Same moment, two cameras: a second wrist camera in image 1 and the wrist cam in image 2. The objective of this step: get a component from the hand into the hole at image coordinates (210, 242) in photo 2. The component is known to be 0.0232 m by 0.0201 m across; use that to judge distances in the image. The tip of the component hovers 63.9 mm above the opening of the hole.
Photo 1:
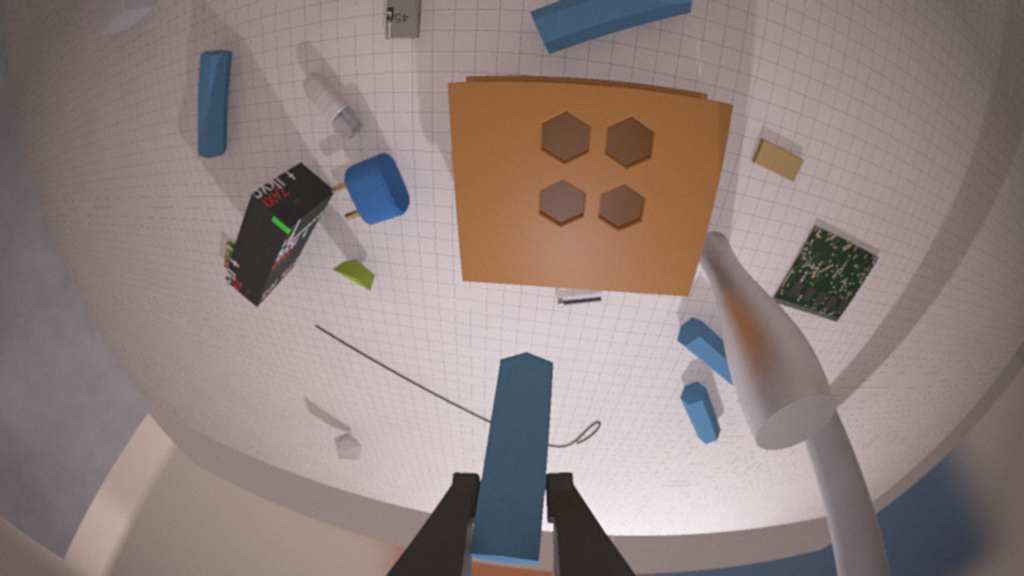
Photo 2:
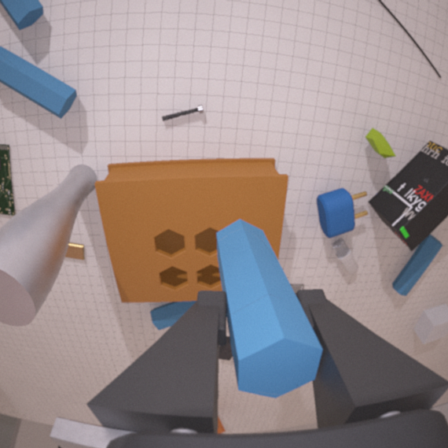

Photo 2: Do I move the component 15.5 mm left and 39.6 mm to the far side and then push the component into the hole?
Not yet. Swing the component's rear end 8° to the far side, pivoting on its tip. Then make that move, and slide it straight in.
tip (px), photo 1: [527, 369]
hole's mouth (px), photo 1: [562, 203]
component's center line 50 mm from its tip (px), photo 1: [513, 495]
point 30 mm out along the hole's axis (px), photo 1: [561, 233]
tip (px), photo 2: [239, 243]
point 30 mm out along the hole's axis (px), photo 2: [213, 270]
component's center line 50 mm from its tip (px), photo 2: [262, 316]
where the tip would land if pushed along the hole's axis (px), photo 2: [224, 186]
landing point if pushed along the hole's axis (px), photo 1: [538, 276]
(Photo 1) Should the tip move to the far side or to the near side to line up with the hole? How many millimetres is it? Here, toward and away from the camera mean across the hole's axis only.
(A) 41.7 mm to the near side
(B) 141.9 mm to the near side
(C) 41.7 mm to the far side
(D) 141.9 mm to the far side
A
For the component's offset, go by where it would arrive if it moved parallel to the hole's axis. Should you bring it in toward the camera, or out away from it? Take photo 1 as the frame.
In toward the camera
